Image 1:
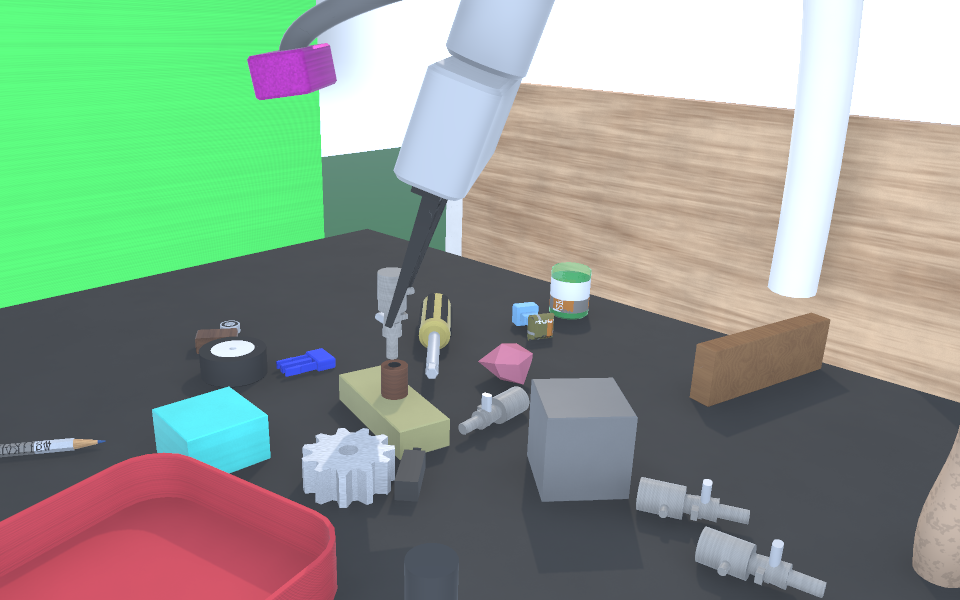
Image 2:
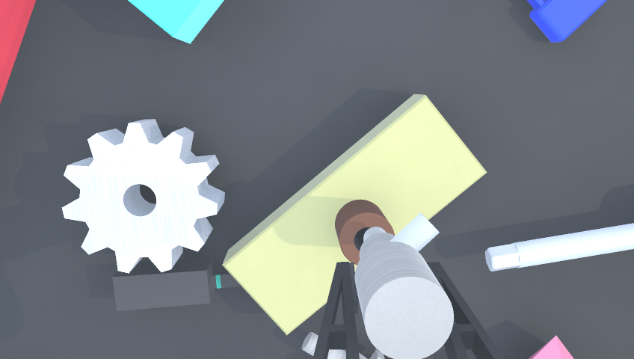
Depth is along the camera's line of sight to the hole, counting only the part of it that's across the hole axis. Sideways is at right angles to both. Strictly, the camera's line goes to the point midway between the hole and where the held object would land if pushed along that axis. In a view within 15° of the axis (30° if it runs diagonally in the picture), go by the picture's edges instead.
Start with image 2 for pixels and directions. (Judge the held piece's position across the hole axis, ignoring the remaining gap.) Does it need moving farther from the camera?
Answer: Yes.
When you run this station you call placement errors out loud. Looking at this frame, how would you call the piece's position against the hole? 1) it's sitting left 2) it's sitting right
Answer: 2
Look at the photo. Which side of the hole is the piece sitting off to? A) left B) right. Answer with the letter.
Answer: B
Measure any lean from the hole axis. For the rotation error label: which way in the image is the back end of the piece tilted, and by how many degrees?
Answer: Left, 2°
